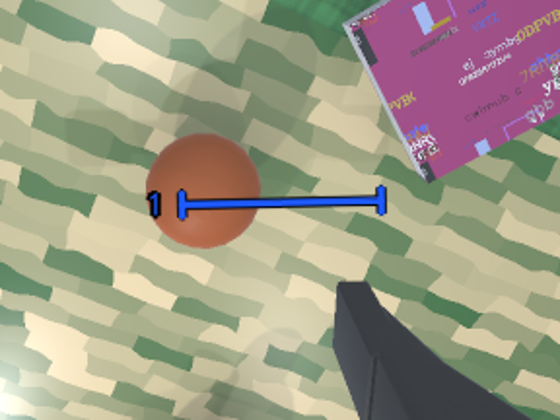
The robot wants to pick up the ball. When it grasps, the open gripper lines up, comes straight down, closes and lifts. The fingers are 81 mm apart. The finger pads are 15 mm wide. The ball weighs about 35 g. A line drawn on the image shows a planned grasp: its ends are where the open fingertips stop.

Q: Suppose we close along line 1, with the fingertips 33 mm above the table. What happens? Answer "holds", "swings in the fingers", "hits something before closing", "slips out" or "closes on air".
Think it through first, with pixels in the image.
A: Open fingertips: (182, 204) and (381, 200)
Way in: a finger hits the ball at (179, 215).
Answer: hits something before closing
